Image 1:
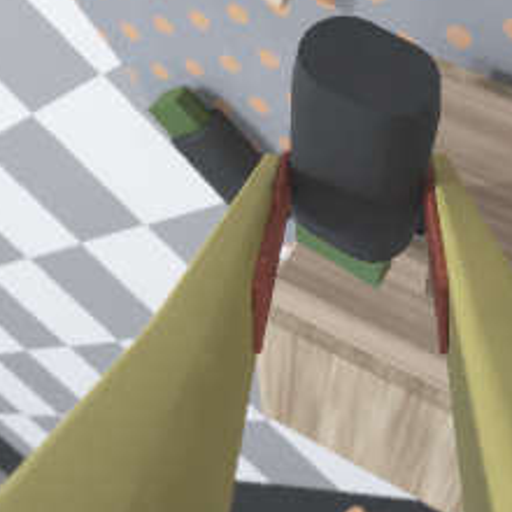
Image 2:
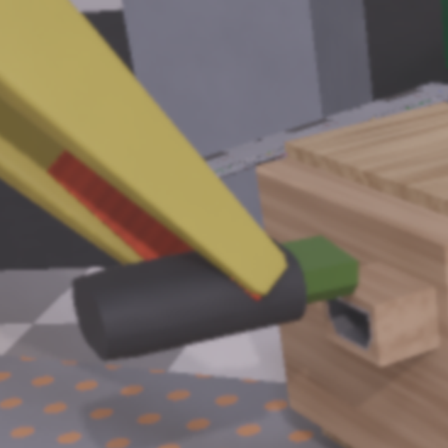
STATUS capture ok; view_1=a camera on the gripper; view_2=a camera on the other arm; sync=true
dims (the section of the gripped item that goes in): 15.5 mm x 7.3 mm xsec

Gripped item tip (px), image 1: (347, 247)
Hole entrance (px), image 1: (390, 201)
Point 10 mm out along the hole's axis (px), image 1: (392, 166)
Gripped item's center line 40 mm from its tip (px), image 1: (364, 106)
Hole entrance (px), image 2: (349, 322)
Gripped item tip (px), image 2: (341, 265)
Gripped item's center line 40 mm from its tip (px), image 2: (138, 308)
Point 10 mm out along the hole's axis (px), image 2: (305, 336)
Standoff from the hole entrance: 0.14 cm
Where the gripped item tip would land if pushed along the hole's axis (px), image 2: (347, 263)
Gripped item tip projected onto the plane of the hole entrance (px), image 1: (347, 252)
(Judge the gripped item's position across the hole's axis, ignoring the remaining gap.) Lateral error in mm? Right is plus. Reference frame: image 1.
-6.9 mm
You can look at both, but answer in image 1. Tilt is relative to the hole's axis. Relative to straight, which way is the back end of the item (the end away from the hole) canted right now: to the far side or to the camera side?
Camera side
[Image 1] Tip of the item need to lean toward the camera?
Yes
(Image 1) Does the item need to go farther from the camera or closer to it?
Farther from the camera, by 10.1 mm.
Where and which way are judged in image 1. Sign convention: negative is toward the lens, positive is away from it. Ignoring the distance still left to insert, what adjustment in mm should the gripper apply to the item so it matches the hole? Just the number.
10.1
